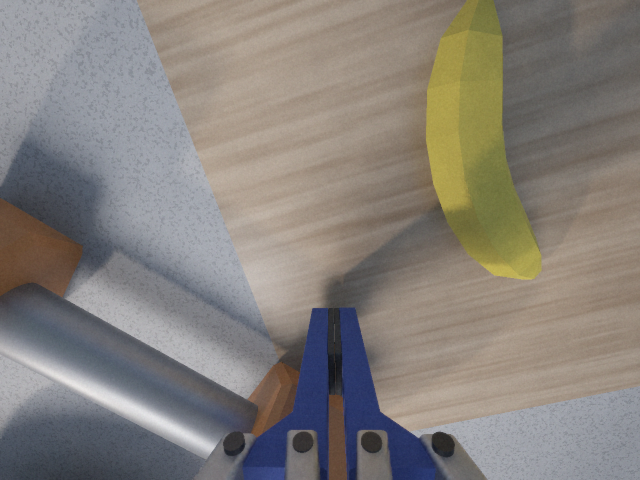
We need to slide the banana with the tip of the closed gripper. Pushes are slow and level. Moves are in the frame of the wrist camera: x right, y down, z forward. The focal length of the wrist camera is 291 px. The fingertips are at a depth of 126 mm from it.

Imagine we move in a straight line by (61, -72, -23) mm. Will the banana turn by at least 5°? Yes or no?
Yes

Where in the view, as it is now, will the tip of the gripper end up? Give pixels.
(509, 141)

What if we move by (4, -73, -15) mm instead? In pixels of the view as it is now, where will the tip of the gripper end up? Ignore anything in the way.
(345, 144)

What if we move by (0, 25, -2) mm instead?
(334, 384)
